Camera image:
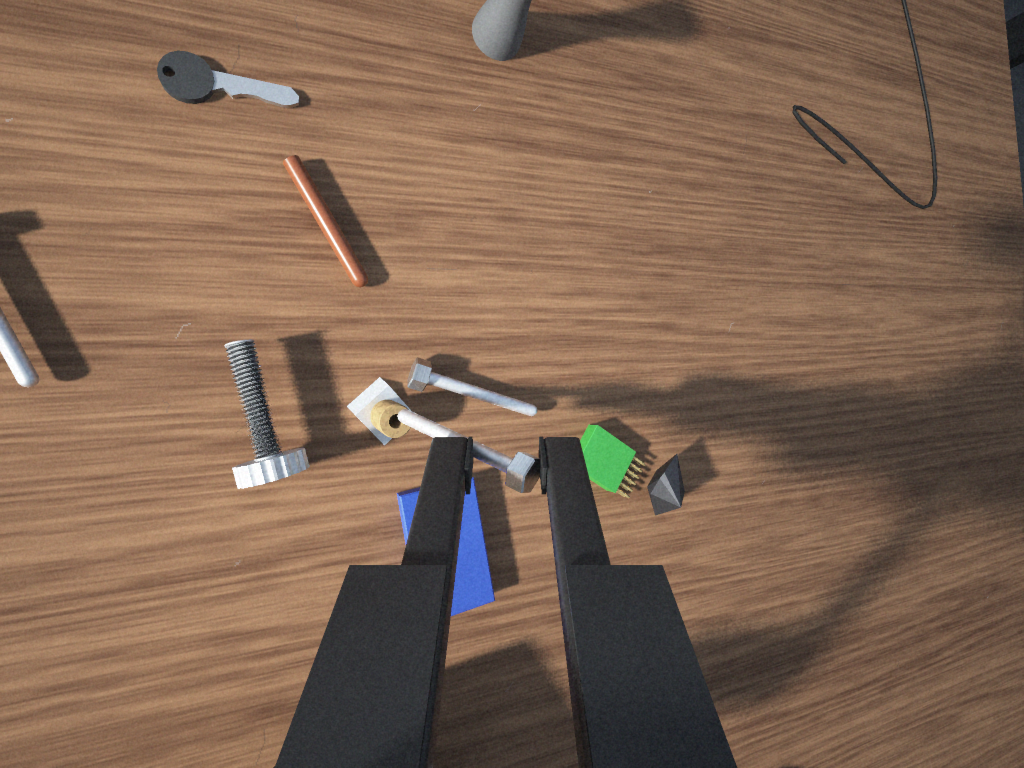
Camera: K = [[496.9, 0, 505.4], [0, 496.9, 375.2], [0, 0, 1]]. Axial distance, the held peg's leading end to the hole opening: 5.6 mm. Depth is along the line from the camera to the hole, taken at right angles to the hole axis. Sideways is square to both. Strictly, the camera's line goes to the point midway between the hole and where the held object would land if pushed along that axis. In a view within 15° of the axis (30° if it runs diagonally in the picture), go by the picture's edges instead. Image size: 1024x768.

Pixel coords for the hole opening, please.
[396, 421]
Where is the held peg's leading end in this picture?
[399, 413]
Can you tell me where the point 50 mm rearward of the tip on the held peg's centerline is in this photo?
[511, 466]
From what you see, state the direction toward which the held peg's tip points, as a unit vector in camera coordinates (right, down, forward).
[-0.82, -0.30, 0.48]
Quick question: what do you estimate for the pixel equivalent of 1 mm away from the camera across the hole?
2.5
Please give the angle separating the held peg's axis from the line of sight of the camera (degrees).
52 deg
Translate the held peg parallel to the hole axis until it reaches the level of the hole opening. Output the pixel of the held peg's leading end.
[395, 411]
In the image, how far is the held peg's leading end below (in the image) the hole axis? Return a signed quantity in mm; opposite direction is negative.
-3
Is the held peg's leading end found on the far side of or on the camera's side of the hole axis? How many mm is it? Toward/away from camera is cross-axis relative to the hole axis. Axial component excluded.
Camera's side, 2 mm
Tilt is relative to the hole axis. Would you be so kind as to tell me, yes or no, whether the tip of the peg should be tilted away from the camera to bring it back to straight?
Yes
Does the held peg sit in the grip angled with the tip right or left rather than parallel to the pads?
Left
